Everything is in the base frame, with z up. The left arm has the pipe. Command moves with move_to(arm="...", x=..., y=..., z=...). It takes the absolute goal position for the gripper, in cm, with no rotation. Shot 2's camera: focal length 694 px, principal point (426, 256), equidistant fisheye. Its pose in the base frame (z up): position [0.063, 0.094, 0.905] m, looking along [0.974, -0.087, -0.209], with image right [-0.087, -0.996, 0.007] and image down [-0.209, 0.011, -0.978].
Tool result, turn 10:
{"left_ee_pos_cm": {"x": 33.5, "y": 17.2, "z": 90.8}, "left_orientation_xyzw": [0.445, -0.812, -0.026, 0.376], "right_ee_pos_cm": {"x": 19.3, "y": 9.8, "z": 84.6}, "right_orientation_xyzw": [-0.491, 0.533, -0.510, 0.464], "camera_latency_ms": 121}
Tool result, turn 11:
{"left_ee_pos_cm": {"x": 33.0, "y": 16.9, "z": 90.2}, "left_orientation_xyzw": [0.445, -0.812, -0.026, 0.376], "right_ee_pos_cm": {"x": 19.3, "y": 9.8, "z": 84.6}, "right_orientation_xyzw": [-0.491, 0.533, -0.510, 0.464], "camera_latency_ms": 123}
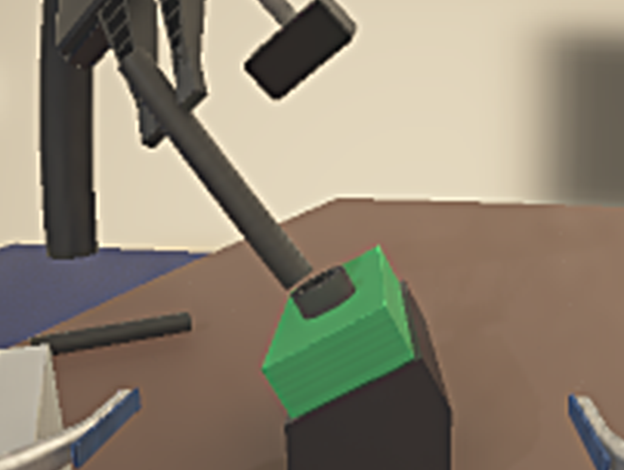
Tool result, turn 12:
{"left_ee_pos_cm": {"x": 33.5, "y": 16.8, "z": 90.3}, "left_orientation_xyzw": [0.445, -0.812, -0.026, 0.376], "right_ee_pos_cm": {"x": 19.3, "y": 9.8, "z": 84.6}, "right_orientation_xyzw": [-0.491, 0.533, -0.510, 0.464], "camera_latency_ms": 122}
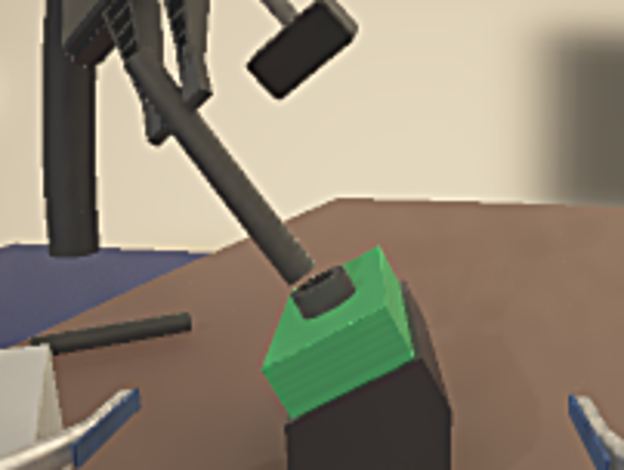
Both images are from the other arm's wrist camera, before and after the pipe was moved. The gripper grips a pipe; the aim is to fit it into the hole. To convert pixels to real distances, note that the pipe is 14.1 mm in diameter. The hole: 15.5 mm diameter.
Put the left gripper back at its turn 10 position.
move_to(arm="left", x=33.5, y=17.2, z=90.8)
